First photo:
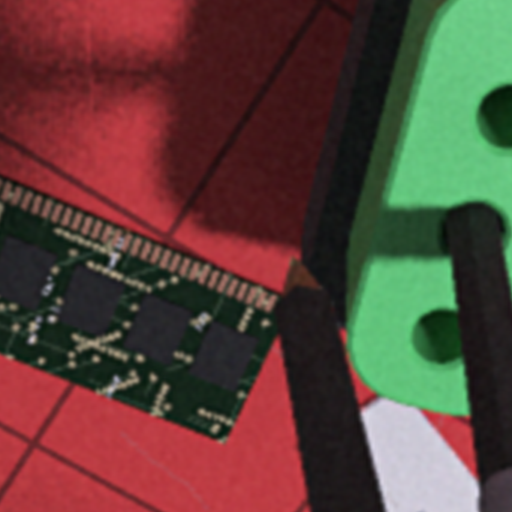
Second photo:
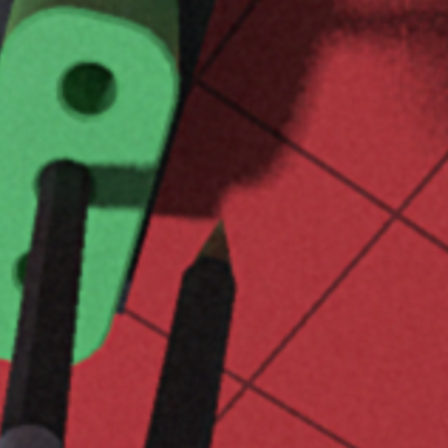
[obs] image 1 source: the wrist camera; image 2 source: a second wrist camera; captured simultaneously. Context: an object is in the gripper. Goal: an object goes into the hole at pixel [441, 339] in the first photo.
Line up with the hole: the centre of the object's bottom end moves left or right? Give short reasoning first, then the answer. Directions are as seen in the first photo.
Leading end at [293, 259], hole at [441, 339]
Gap along the axis ≈ 10.8 mm
Pushed straight in, it lands at [296, 229]
Its miss has a component of 143.7 px left
Scale that way ≈ 7.0 px/mm
Offset = 143.7 / 7.0 = 20.5 mm
Answer: Right
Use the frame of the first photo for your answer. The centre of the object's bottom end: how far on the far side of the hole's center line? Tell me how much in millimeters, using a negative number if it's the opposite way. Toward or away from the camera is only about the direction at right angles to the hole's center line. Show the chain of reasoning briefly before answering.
The first photo: leading end at [293, 259], hole at [441, 339]
The second photo: leading end at [221, 222], hole at [89, 91]
Let g be the gap along the axis, d the offset away from the first photo's camera, and s the offset to the right in the first photo
s ≈ -20.5 mm
In the first photo it looks -12.7 mm out along the axis: 0.43 g + 0.9 d + 0.09 s = -12.7
In the second photo it looks 17.3 mm out along the axis: 0.38 g - 0.92 d + 0.12 s = 17.3
Solving: g = 10.6 mm, d = -17.1 mm
Answer: -17.1
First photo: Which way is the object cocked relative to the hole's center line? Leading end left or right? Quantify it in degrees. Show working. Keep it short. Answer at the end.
Leading end at [293, 259]
50 mm back along its center line: [331, 434]
If it were straight, that would be at [277, 438]
The difference has a component of 54.8 px right
At about 9.3 px/mm, that's 54.8 / 9.3 = 5.9 mm
Its tail end leans asin(5.9 / 50) = 7° that way, so its leading end points left
Answer: Left, 7 degrees
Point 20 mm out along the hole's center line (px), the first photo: [448, 402]
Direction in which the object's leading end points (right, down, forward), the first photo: [-0.12, -0.51, 0.85]
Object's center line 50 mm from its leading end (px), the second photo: [186, 402]
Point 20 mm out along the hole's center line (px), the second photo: [83, 144]
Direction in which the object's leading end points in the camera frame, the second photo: [0.14, -0.54, 0.83]
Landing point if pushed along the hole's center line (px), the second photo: [219, 191]
